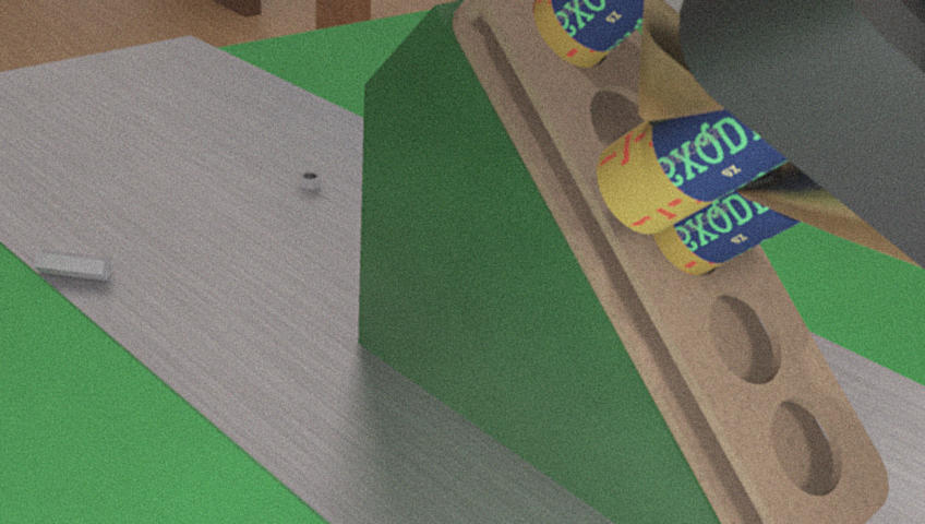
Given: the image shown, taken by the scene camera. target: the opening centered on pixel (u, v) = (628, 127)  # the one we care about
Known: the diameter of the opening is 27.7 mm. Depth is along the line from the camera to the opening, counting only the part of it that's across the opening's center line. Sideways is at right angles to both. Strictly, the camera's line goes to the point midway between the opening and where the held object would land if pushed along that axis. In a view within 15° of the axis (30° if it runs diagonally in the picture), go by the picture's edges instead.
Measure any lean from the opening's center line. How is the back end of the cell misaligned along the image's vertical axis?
Tilted down
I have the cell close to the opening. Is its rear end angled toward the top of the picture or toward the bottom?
Bottom
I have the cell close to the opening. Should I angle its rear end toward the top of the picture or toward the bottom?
Top
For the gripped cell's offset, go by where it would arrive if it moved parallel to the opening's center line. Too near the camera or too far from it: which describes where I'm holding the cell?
Too near the camera.
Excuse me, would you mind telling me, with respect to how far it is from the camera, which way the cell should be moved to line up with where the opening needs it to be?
Farther from the camera
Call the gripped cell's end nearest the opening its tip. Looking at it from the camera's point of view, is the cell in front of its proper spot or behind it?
front
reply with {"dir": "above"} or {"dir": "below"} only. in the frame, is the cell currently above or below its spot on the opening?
{"dir": "below"}
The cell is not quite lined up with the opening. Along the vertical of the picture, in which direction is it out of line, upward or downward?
Downward
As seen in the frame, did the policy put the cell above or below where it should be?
Below
